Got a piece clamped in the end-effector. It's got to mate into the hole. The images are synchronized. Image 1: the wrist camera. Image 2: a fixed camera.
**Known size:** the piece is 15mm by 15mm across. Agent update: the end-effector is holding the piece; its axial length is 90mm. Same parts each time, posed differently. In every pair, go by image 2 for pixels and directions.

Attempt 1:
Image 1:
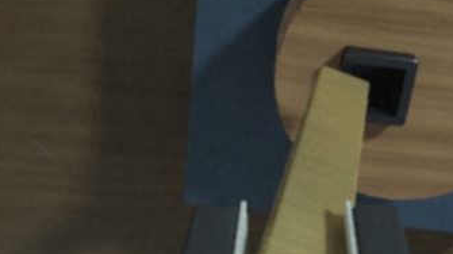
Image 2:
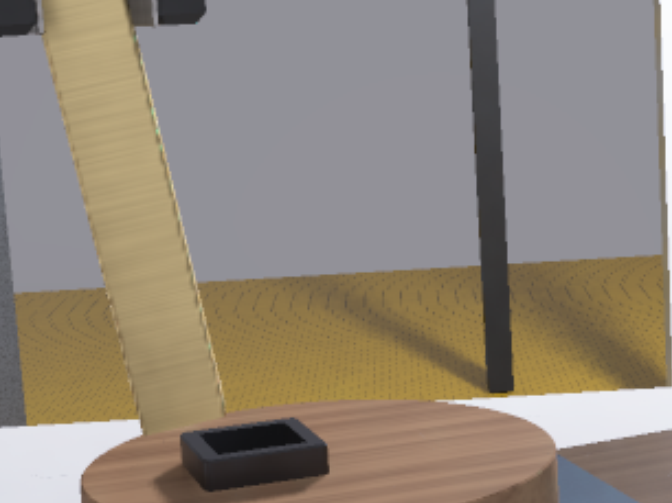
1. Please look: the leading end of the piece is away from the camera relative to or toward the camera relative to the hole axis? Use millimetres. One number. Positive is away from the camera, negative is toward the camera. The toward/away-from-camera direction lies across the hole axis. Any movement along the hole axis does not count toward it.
-2.7
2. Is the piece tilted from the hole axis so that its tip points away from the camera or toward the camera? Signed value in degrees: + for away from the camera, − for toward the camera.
2
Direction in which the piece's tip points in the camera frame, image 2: [0.20, 0.95, 0.23]
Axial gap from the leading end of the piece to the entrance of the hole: 6.0 mm

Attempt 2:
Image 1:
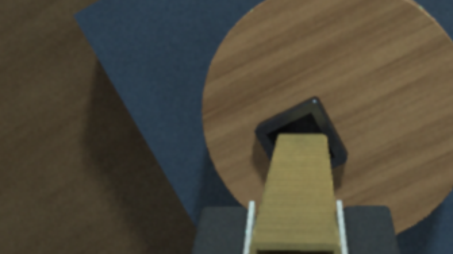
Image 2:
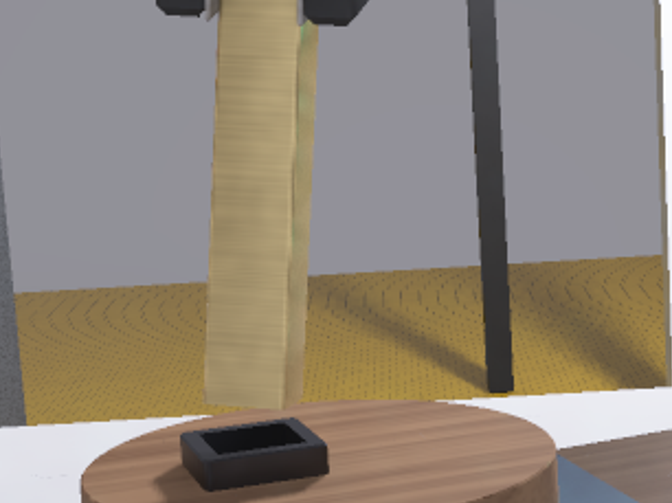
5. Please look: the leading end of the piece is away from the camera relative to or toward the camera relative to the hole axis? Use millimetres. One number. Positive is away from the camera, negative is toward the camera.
-2.0
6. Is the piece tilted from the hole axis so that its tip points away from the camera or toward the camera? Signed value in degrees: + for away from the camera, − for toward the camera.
-4
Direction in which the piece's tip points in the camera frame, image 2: [-0.05, 0.99, 0.09]
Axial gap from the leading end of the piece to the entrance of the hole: 7.4 mm

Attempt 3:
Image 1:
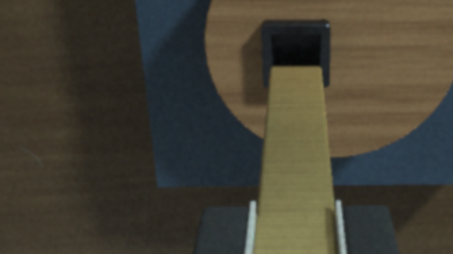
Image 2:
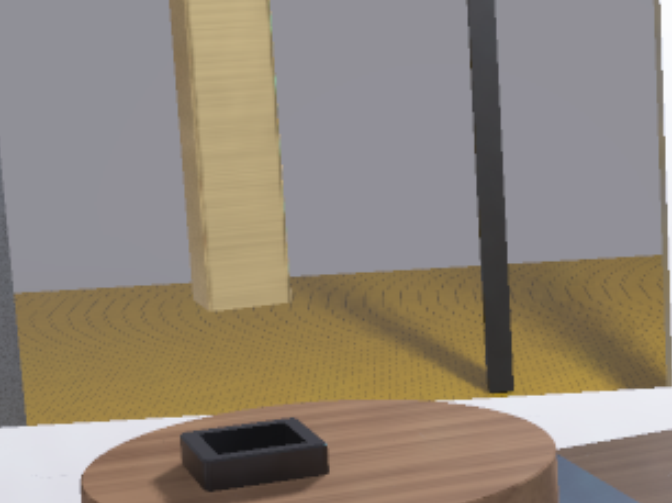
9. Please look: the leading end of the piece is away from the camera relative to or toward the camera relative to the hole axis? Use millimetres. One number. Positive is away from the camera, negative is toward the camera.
0.0
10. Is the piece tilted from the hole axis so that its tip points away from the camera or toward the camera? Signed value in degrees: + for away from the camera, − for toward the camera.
0
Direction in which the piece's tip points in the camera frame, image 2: [0.06, 0.98, 0.18]
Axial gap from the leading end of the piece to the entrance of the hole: 25.5 mm

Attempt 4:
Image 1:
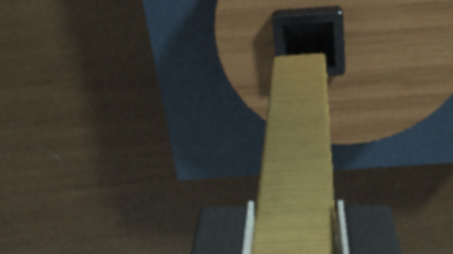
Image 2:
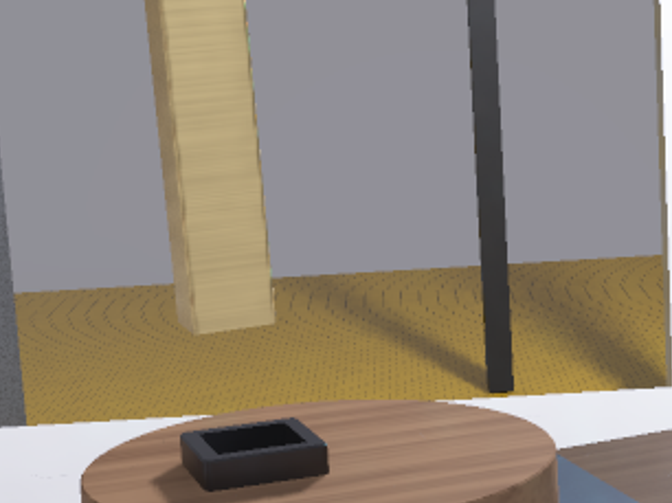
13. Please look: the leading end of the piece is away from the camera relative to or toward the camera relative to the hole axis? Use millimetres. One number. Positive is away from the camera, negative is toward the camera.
-0.6
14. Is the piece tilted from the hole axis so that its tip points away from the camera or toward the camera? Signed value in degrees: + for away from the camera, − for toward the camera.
0
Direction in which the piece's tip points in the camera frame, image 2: [0.08, 0.98, 0.18]
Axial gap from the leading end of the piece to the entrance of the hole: 21.9 mm

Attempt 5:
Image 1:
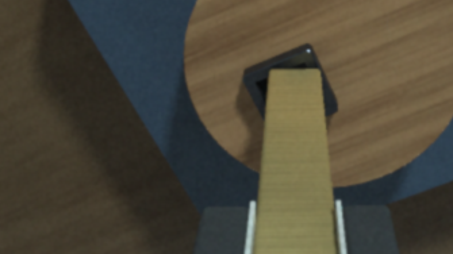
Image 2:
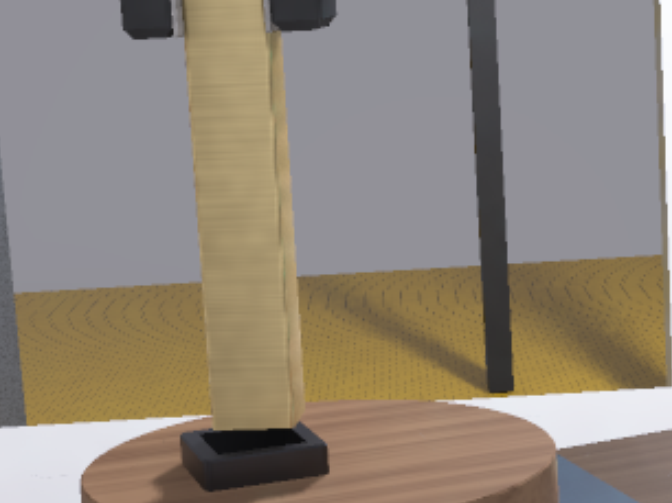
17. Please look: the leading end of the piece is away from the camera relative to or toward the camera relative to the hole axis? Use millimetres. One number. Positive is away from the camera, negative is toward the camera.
1.9
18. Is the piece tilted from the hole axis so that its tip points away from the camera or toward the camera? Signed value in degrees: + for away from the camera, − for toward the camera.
-1
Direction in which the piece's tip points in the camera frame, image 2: [0.05, 0.98, 0.17]
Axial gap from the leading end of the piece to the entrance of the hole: 2.9 mm
